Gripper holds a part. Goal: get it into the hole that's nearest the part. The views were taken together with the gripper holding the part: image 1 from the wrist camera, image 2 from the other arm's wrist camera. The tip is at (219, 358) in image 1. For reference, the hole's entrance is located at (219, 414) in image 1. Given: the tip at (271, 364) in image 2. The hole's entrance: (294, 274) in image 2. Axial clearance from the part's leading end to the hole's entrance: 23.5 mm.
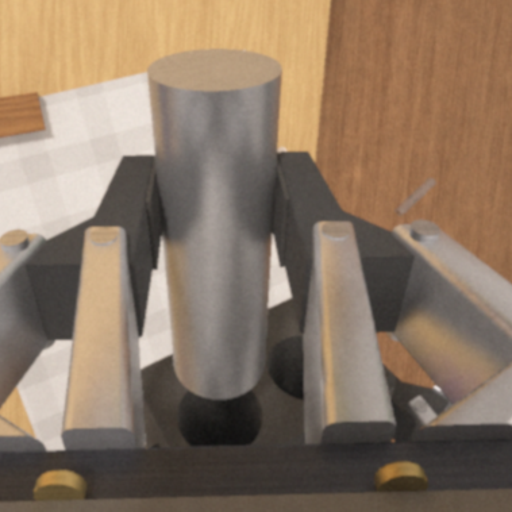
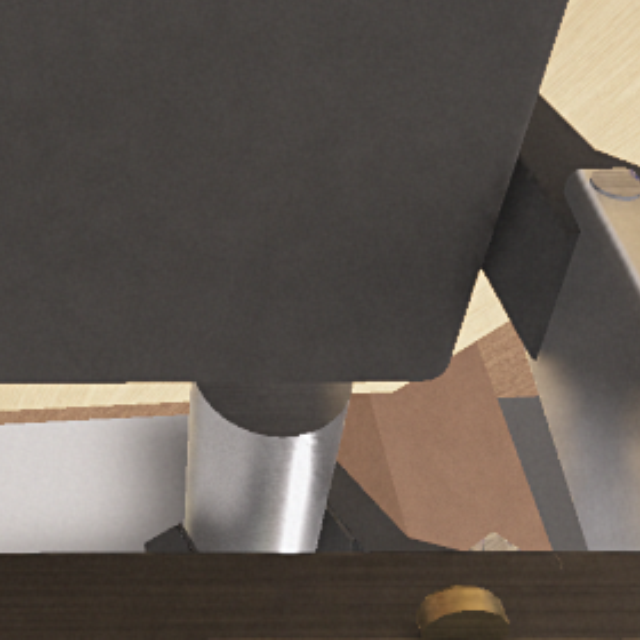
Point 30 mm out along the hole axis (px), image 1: (218, 349)
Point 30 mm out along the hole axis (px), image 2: (276, 397)
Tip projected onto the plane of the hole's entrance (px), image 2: (284, 265)
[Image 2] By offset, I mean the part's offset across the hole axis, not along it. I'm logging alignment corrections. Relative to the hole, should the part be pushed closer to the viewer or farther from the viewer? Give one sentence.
It should be pushed closer to the viewer.
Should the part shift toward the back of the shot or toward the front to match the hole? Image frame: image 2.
Toward the front
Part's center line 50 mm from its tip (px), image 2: (250, 520)
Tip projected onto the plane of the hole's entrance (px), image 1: (219, 407)
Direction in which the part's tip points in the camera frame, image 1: [0.02, 0.85, 0.52]
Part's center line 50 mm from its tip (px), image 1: (216, 219)
